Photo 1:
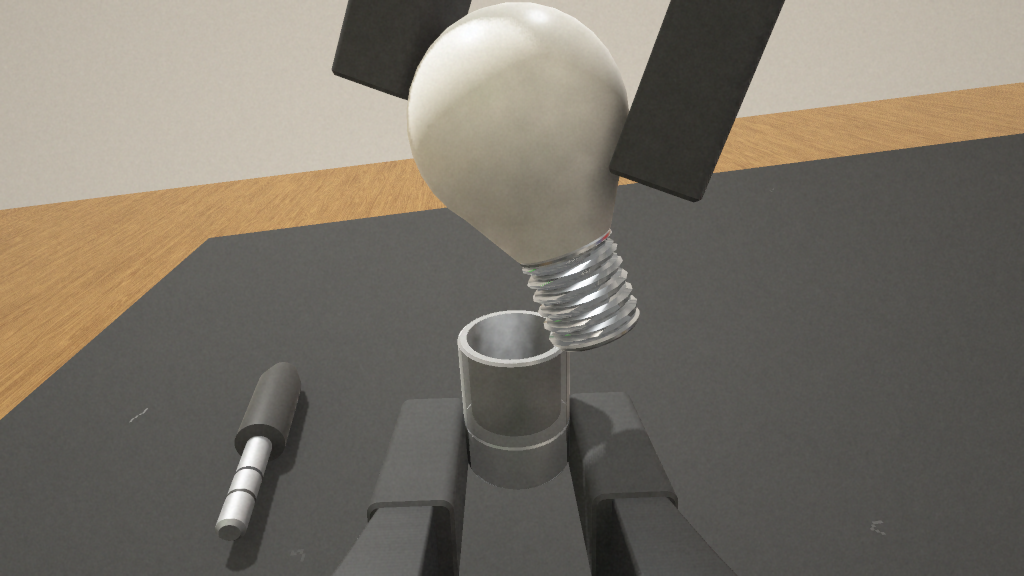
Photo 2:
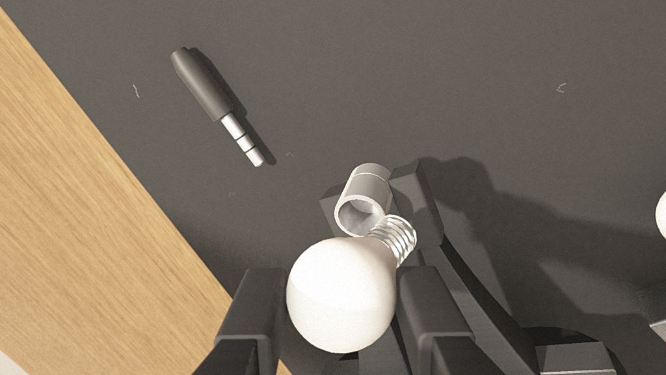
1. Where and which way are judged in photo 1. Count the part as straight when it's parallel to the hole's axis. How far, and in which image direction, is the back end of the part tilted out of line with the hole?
20.0° to the left
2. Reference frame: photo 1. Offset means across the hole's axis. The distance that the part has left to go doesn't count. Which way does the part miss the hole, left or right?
right
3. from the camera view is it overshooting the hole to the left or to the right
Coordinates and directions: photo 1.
to the right
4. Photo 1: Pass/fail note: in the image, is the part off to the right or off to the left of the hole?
Off to the right
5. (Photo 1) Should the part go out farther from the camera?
Yes
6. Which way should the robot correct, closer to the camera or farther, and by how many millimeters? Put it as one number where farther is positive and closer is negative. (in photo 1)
+5.3 mm
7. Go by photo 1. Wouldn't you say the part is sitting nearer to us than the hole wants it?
Yes
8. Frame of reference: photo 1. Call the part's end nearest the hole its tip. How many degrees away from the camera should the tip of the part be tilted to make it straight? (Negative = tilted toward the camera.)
7.4°
